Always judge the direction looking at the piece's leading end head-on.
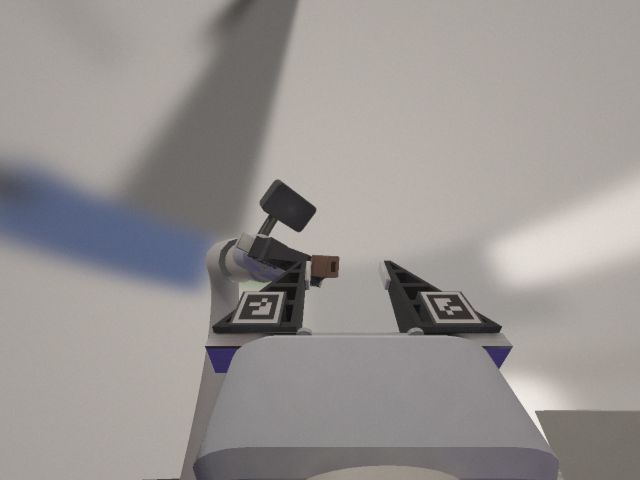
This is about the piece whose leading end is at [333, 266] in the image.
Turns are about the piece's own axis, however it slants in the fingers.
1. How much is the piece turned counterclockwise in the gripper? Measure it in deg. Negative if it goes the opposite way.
+22
